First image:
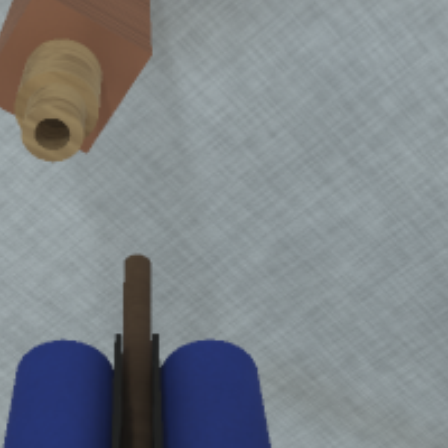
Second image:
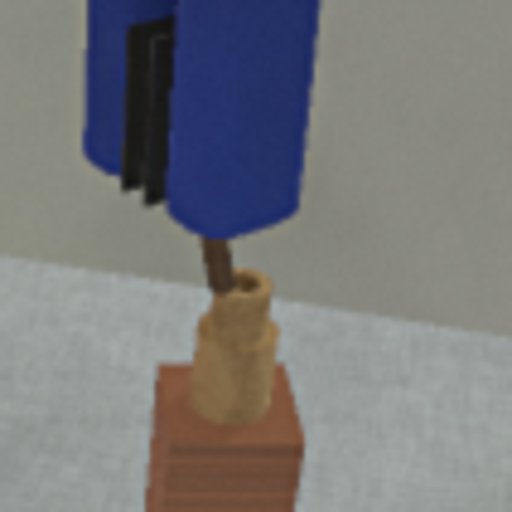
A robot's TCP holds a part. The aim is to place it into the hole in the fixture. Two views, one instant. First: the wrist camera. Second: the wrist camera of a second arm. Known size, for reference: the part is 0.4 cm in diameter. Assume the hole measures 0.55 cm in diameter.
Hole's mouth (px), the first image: (52, 134)
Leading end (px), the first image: (137, 262)
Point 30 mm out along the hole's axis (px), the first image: (32, 243)
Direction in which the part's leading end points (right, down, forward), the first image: [0.00, -0.68, 0.73]
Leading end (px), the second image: (222, 286)
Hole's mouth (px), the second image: (243, 282)
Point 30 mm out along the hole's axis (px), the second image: (261, 109)
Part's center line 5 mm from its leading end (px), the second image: (217, 259)
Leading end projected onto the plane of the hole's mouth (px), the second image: (215, 350)
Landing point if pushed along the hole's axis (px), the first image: (137, 222)
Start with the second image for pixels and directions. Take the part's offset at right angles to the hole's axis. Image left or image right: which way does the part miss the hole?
Image left
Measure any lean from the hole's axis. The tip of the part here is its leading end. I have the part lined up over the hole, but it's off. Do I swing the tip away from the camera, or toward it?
Toward the camera.
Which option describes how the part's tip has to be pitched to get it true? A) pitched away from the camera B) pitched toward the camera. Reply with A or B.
B
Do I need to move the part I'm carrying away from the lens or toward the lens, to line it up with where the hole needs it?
I need to move it away from the lens.
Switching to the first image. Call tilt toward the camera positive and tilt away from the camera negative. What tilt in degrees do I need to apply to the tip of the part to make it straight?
-16°
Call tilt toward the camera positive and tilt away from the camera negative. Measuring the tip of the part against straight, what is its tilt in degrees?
+16°
